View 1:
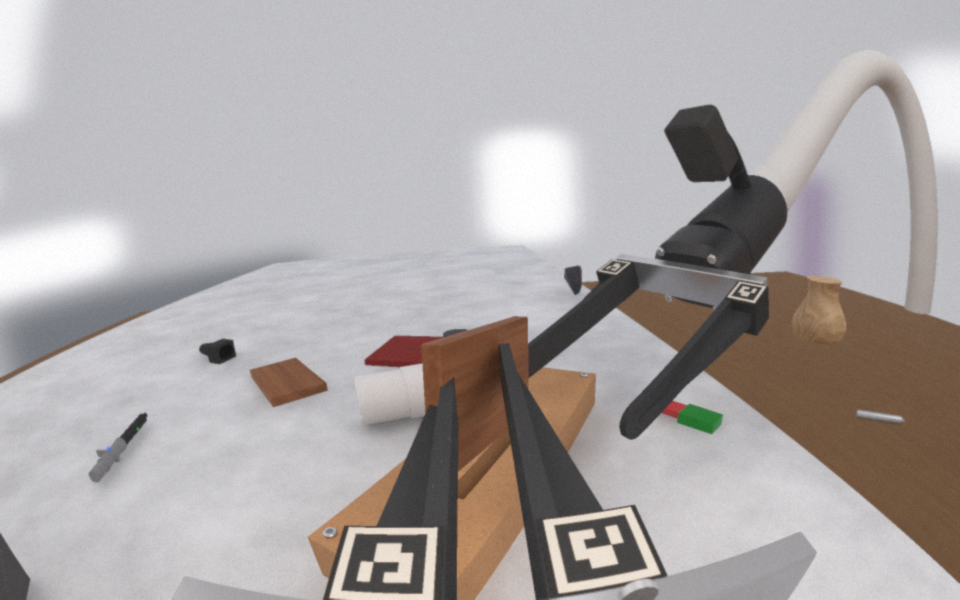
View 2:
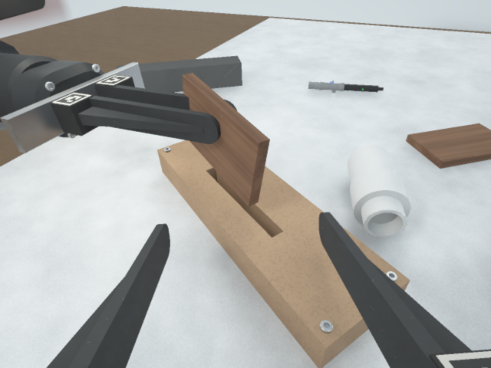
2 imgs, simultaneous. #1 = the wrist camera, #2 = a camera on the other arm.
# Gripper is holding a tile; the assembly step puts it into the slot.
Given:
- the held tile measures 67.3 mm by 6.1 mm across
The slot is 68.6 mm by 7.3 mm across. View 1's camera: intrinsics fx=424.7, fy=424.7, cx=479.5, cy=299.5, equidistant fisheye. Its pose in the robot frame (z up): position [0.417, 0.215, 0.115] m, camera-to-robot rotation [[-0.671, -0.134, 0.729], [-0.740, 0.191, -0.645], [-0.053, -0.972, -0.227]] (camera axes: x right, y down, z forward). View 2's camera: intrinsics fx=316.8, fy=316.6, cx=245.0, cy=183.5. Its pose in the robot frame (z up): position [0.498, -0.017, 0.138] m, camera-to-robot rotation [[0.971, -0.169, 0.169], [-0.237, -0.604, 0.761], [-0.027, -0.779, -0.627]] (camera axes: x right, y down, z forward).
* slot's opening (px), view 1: (497, 448)
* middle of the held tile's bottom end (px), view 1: (488, 438)
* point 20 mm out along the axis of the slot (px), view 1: (495, 404)
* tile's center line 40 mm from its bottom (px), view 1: (485, 327)
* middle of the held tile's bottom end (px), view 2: (218, 166)
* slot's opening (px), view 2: (240, 197)
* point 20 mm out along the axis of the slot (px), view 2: (238, 168)
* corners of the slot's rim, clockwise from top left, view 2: (205, 170), (215, 166), (283, 231), (271, 237)
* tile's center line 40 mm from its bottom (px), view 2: (221, 103)
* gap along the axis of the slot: 14 mm
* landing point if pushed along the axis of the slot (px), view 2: (220, 186)
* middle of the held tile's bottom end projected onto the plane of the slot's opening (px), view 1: (490, 470)
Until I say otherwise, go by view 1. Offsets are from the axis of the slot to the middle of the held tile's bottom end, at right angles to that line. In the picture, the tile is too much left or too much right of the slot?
Too much left
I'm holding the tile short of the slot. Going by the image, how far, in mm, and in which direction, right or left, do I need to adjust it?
3 mm, right
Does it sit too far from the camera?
No.
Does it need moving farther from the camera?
Yes.
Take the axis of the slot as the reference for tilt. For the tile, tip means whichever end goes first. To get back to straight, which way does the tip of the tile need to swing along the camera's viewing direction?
Away from the camera
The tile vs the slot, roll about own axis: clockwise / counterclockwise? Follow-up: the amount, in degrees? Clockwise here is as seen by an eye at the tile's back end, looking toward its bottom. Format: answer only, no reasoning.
counterclockwise, 2°
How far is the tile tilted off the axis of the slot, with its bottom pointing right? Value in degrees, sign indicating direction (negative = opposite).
-1
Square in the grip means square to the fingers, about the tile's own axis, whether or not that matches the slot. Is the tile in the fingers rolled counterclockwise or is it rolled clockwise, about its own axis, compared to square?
clockwise
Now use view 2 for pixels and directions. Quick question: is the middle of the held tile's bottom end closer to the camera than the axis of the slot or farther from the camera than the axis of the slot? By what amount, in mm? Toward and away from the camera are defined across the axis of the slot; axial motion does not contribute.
farther, 11 mm
